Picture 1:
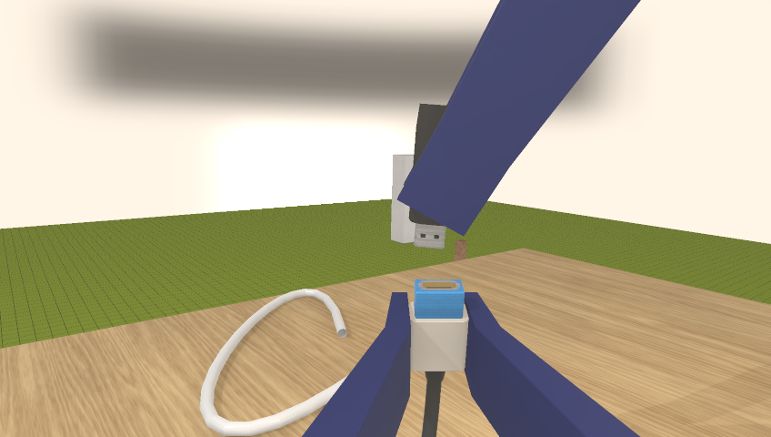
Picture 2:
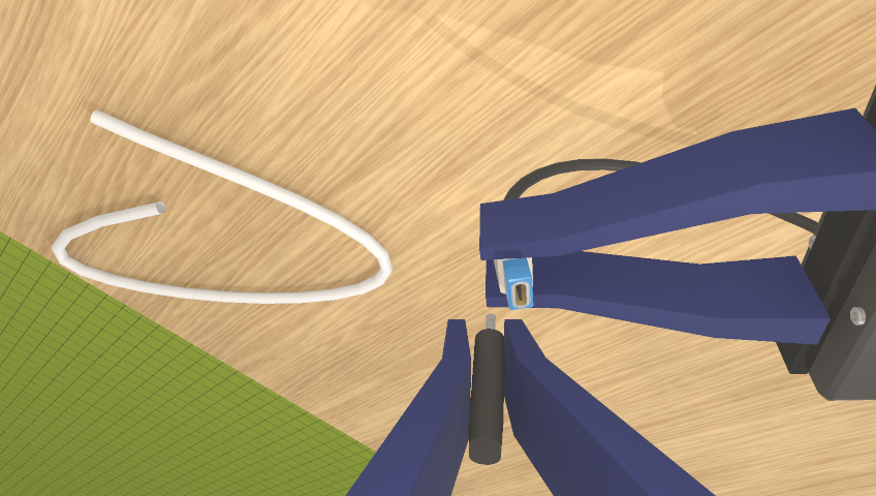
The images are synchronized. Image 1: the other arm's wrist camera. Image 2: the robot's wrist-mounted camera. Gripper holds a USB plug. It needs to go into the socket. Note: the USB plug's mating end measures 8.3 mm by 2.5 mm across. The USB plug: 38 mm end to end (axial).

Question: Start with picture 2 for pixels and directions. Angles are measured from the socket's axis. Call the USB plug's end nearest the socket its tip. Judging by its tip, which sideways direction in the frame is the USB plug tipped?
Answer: Right
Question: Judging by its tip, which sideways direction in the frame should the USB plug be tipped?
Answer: Left
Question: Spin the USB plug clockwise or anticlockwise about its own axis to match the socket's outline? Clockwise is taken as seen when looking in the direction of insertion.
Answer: Anticlockwise
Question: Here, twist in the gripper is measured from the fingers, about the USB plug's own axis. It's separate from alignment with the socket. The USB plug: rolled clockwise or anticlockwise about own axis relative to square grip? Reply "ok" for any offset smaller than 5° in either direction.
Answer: ok
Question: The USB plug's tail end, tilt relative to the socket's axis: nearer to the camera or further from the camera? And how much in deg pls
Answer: 4.7° nearer
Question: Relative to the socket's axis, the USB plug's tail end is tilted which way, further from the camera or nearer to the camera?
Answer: Nearer
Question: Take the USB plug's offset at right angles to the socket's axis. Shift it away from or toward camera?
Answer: Toward
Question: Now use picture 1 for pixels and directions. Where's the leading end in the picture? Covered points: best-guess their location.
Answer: [428, 246]
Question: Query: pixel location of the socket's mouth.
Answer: [439, 285]
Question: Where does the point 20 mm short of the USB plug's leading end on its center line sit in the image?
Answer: [435, 174]
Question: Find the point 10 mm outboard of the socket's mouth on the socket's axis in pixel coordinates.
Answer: [440, 250]
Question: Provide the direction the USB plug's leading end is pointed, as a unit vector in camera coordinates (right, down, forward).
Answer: [-0.07, 0.97, 0.23]
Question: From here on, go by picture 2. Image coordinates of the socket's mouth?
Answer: [520, 294]
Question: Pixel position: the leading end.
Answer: [490, 323]
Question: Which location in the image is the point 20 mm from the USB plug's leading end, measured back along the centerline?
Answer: [487, 384]
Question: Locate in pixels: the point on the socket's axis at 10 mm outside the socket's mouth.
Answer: [527, 323]
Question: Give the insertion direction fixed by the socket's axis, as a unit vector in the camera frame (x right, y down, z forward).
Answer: [-0.08, -0.68, 0.73]
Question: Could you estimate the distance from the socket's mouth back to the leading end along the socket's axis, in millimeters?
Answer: 6.4
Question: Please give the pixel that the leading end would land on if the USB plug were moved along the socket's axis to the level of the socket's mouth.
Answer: [487, 305]
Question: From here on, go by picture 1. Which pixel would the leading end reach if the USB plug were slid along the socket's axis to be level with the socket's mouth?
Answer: [427, 267]
